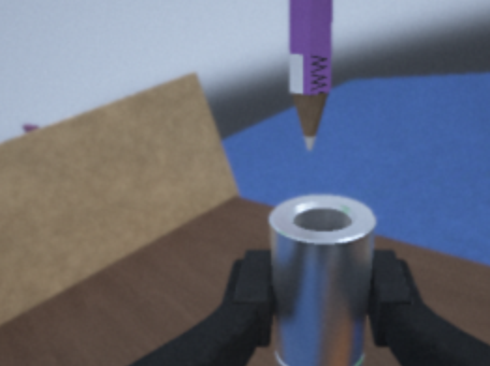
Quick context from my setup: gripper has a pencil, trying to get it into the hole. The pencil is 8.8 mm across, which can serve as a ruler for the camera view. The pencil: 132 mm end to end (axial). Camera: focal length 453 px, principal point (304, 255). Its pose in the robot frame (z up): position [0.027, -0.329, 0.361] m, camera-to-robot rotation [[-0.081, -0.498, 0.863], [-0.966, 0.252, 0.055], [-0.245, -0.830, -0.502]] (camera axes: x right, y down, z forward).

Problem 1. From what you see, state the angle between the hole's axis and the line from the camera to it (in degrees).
64°
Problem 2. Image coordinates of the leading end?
(309, 149)
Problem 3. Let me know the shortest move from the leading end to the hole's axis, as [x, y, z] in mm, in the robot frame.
[-13.4, -1.2, -0.6]
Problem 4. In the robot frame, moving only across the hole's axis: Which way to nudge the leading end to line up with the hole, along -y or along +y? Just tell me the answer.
-y
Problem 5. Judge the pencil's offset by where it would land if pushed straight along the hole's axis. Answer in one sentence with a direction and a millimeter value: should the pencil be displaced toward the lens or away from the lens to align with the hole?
It should be displaced 13.2 mm toward the lens.
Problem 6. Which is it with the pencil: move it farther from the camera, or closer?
Move it closer to the camera, 13.2 mm.
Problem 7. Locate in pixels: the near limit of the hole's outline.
(322, 229)
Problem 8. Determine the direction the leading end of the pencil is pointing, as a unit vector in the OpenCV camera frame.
[0.00, 0.85, 0.52]
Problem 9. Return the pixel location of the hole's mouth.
(322, 215)
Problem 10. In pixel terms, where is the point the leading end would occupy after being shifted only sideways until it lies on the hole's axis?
(323, 172)
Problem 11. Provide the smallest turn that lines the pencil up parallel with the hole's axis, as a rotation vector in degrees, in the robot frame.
[0, 0, 0]
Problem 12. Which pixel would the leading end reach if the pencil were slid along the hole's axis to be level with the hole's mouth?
(309, 188)
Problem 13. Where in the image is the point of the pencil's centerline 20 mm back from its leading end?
(310, 42)
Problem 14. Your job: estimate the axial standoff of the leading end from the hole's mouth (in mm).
8.5 mm
